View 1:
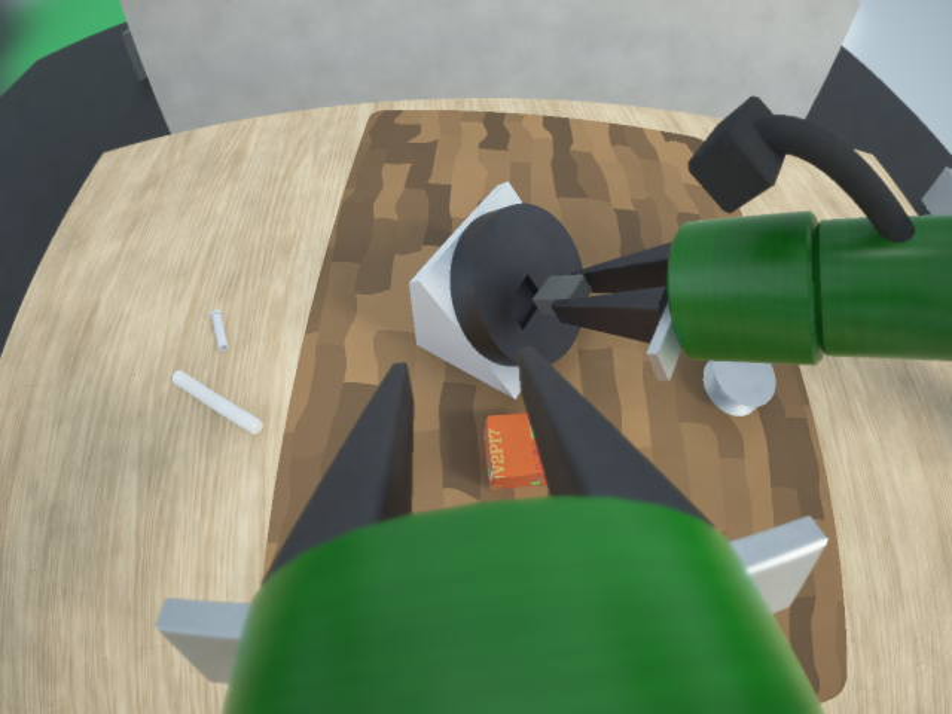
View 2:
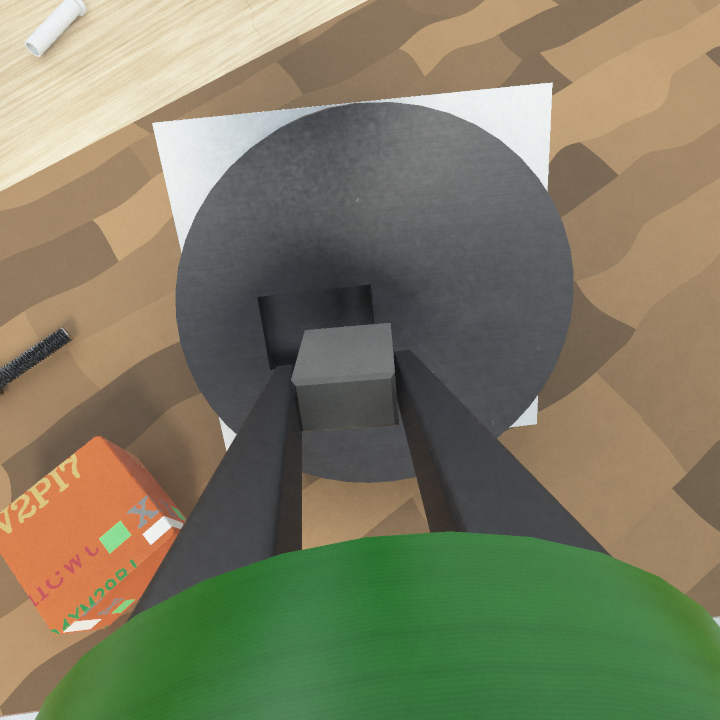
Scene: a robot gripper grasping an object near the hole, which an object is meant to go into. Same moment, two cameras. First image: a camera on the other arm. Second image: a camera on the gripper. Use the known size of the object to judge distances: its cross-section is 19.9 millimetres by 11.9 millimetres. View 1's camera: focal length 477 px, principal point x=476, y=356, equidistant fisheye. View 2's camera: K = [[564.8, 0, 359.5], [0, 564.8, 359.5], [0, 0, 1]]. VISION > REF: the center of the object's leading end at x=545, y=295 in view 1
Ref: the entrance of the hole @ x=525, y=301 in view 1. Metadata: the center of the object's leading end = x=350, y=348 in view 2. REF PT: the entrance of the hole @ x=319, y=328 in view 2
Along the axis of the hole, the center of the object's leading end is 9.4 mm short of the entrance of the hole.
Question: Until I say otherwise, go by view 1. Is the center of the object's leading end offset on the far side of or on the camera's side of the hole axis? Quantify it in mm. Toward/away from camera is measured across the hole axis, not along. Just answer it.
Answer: Far side, 7 mm

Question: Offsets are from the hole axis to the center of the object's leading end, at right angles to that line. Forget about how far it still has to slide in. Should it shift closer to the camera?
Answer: Yes

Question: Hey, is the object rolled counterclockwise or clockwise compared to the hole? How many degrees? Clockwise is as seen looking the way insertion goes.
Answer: 0°

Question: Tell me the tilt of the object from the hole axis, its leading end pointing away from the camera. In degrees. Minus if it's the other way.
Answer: 4

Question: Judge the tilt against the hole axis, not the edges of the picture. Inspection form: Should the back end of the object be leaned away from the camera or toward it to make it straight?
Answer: The back end should be leaned 4° away from the camera.

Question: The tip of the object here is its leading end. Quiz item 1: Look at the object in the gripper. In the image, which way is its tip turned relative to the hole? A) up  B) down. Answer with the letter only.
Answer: A

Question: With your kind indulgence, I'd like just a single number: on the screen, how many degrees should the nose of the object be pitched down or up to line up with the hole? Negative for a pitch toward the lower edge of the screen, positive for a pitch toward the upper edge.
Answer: -4°
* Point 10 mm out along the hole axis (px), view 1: x=538, y=300
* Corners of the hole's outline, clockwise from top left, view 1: x=527, y=273, x=544, y=298, x=523, y=330, x=505, y=305
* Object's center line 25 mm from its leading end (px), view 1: x=577, y=294
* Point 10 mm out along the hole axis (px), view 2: x=319, y=343
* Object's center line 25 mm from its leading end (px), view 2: x=346, y=400
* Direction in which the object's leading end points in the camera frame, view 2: [0.02, -0.43, 0.90]
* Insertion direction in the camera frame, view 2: [-0.08, -0.41, 0.91]
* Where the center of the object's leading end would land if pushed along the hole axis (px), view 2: x=348, y=333
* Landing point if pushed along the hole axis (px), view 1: x=533, y=296
